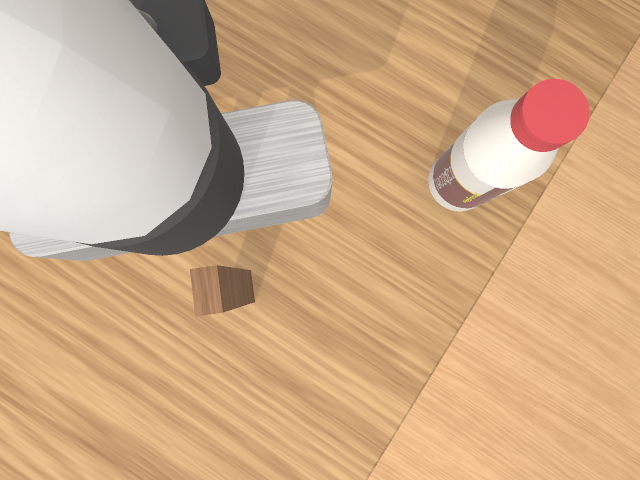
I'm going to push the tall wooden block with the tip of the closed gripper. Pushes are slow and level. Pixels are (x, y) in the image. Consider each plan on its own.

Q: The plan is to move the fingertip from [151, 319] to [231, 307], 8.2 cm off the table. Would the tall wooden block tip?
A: Yes.

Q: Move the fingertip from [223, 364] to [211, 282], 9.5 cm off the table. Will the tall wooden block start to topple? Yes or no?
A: Yes
